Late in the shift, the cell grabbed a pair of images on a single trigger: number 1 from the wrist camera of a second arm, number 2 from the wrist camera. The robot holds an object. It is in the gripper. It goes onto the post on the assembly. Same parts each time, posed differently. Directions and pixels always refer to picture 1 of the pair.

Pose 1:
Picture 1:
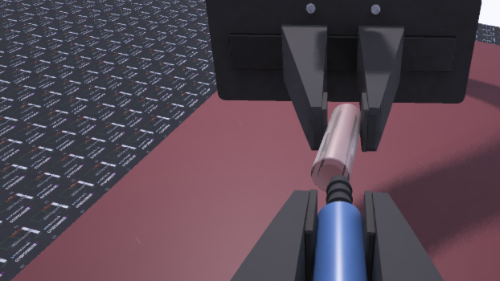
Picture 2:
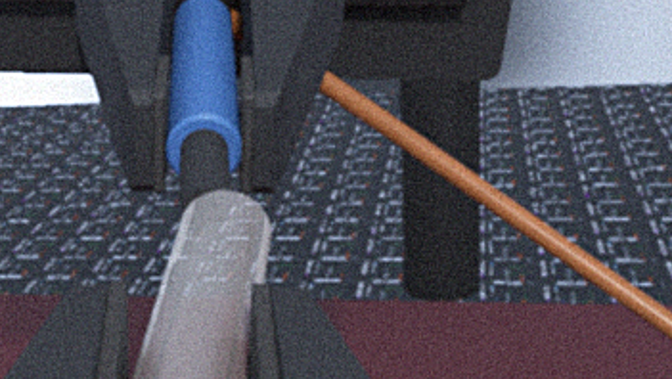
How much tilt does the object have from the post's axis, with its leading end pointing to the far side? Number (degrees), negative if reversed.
+1
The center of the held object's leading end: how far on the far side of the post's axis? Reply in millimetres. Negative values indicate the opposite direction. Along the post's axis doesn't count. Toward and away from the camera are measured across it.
+0.5
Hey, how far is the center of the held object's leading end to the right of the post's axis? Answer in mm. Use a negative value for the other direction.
-2.7
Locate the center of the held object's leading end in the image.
[330, 175]
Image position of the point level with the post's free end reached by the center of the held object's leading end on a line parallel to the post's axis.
[330, 185]

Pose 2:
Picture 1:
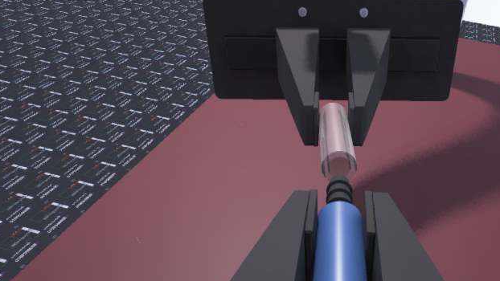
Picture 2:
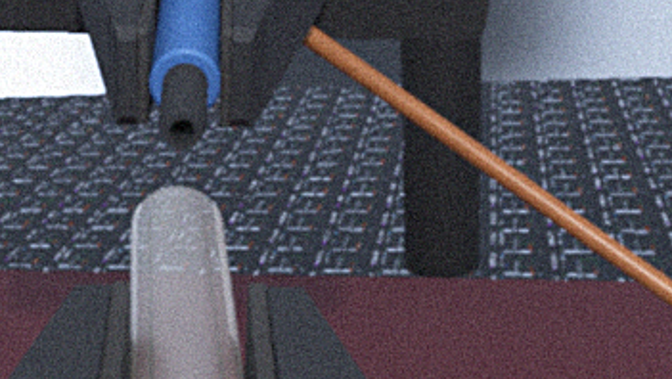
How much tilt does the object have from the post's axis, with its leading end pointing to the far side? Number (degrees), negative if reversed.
0
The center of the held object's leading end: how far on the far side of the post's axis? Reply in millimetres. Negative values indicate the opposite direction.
+4.9
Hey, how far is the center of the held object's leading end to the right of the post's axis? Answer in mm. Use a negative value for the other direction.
0.0
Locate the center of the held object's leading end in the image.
[339, 167]
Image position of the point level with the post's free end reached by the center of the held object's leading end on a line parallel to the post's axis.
[339, 198]

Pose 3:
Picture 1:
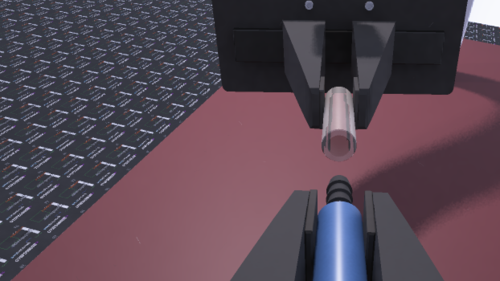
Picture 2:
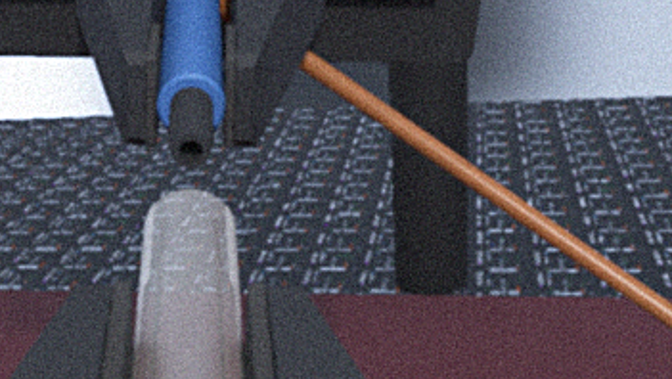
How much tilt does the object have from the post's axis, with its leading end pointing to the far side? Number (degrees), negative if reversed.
0
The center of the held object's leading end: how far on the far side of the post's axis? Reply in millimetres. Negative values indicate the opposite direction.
0.0
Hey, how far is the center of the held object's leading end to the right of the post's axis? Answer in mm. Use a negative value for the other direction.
0.0
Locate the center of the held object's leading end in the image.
[339, 146]
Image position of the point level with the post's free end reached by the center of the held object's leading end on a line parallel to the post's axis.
[339, 183]

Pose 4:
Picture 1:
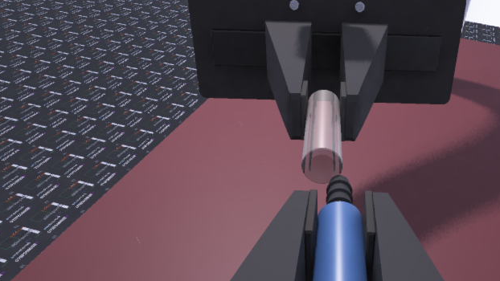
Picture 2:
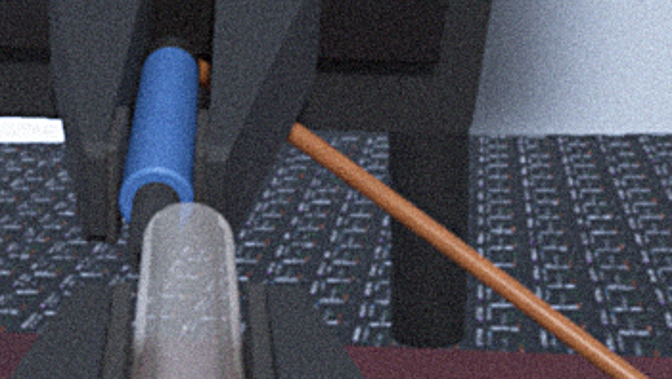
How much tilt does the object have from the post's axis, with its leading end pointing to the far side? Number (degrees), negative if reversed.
+2
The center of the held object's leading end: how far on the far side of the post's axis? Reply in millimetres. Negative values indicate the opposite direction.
-4.0
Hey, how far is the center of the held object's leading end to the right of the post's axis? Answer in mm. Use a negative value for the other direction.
-5.1
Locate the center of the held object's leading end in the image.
[322, 166]
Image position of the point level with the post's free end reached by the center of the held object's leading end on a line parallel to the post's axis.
[321, 171]

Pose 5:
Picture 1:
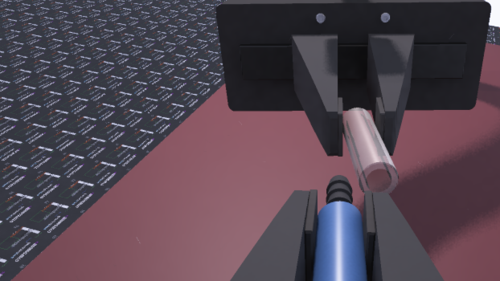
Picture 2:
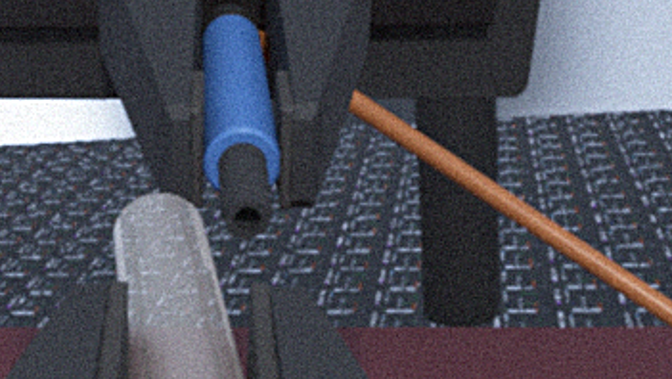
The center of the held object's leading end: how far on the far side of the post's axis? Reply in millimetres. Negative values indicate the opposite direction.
+1.8
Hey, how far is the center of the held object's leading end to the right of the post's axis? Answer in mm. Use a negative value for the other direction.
+11.6
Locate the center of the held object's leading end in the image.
[378, 180]
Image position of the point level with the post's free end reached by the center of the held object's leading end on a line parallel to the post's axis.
[379, 185]
